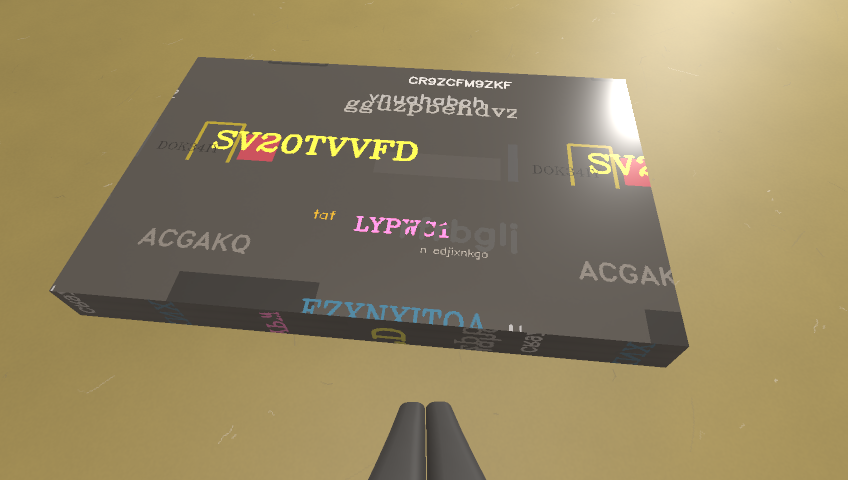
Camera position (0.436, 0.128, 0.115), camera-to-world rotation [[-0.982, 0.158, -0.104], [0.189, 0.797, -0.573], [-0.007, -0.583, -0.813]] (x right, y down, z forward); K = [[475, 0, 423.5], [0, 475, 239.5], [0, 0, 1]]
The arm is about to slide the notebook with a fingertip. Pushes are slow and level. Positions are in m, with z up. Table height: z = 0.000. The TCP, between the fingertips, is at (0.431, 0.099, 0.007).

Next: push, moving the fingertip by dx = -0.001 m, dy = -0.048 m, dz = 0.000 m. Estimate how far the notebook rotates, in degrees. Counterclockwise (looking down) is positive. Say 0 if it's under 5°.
0

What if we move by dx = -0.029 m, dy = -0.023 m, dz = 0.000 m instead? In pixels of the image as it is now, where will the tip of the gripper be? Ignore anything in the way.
(521, 303)

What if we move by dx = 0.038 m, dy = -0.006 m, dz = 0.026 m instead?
(205, 384)

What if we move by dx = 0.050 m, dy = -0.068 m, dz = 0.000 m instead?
(211, 214)
